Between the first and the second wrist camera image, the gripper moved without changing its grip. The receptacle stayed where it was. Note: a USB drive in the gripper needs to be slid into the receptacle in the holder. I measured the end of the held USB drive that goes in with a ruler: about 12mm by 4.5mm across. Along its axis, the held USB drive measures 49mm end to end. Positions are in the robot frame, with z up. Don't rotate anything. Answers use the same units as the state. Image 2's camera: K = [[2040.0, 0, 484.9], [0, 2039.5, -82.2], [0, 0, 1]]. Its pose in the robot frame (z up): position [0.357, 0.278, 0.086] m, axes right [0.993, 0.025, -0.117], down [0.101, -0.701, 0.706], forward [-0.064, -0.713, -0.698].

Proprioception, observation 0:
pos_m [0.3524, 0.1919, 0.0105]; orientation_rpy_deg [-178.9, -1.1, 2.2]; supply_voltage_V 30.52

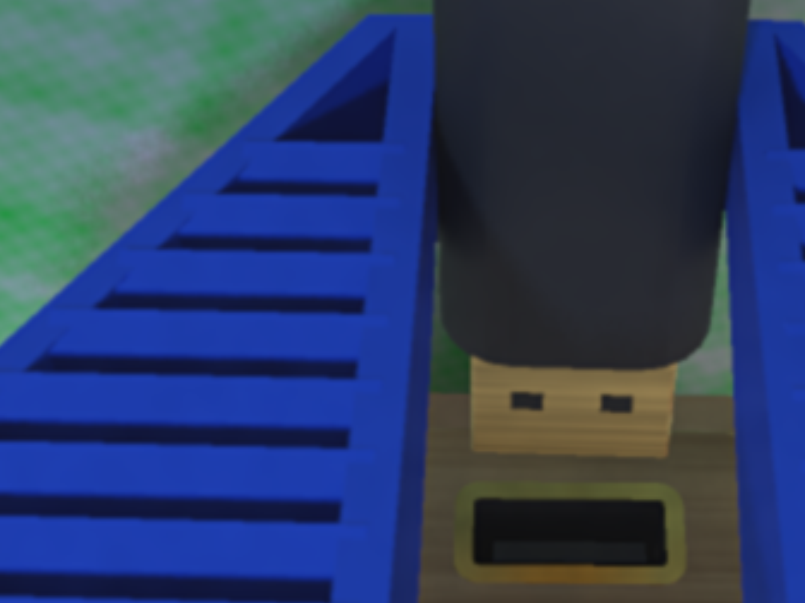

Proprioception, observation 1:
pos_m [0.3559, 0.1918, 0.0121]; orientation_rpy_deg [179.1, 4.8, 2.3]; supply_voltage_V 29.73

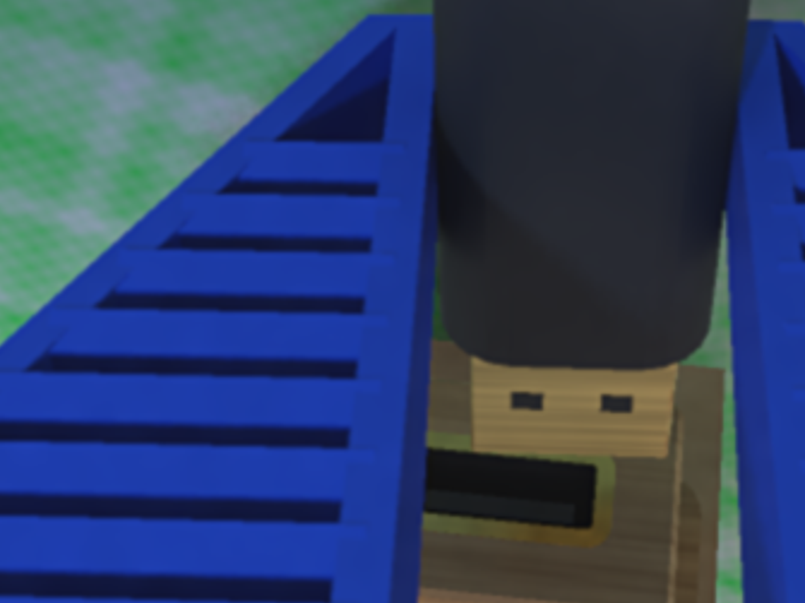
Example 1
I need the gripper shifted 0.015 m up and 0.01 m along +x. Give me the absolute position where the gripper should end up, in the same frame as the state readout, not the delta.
[0.3659, 0.1918, 0.0271]
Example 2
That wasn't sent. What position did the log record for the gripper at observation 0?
[0.3524, 0.1919, 0.0105]
